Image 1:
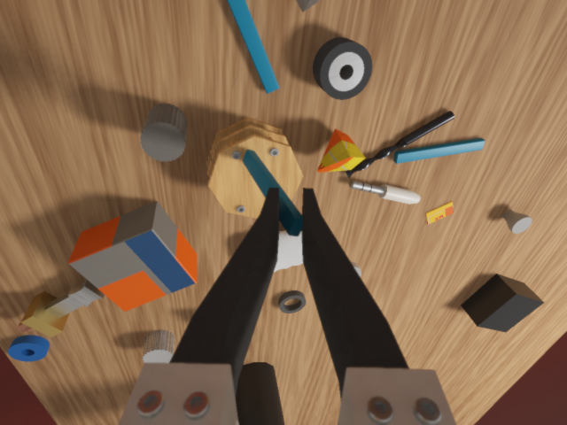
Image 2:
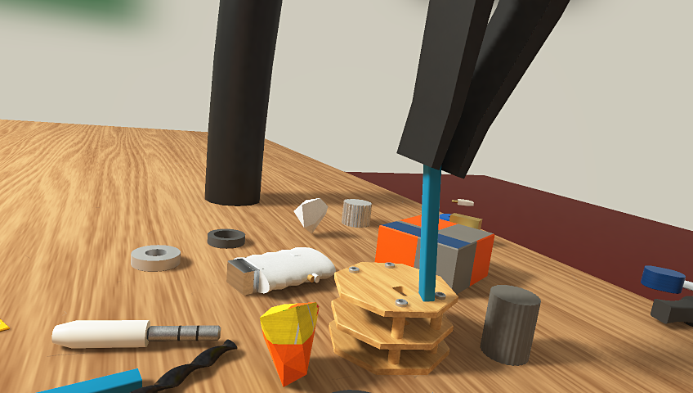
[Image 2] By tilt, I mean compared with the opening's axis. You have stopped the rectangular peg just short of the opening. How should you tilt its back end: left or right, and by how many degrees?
Right, 5.4°
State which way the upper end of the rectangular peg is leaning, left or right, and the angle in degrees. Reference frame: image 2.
Left, 5.4 degrees
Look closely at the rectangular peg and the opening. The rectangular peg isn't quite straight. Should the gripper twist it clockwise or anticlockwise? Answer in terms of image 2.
anticlockwise
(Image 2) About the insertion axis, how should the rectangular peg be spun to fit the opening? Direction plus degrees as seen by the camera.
CCW 24.5°
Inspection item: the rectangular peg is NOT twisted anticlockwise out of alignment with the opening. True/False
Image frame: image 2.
True
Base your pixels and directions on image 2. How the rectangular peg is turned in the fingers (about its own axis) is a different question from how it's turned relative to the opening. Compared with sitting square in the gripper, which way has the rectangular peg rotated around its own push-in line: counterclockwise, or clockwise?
It has rotated clockwise, by 24.6 degrees.
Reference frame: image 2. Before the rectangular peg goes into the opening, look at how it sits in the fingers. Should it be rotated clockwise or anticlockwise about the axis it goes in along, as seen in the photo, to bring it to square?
It should be rotated anticlockwise.
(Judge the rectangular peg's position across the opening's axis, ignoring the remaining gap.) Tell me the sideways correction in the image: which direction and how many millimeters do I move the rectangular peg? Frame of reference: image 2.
Left, 10.5 mm
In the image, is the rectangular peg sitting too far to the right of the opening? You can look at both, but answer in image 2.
Yes
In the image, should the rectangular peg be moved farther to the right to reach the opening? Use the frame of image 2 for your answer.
No
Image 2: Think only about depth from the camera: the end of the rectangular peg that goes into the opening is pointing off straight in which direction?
Away from the camera
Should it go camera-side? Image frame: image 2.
No.
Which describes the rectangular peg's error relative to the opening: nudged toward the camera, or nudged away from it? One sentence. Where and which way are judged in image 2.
It's nudged toward the camera.
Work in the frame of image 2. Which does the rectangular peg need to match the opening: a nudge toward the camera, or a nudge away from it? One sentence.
It needs a nudge away from the camera.
